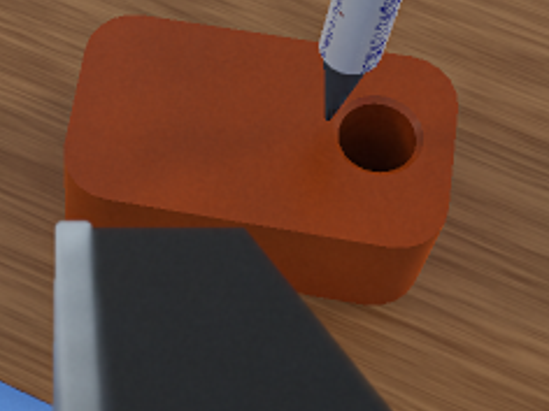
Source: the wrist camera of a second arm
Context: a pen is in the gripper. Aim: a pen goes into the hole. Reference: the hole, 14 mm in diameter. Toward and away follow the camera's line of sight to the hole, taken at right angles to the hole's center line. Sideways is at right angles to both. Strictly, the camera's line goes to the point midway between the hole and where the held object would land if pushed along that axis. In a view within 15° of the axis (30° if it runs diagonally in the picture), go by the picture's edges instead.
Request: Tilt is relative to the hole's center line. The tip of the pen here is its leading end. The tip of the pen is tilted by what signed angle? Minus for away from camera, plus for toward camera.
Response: +3°
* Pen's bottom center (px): (328, 118)
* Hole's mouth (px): (378, 134)
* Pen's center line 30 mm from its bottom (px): (358, 24)
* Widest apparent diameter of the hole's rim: 79 px
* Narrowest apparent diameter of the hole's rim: 67 px
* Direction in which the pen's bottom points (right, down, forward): [0.01, 0.49, 0.87]
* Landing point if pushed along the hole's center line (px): (326, 125)
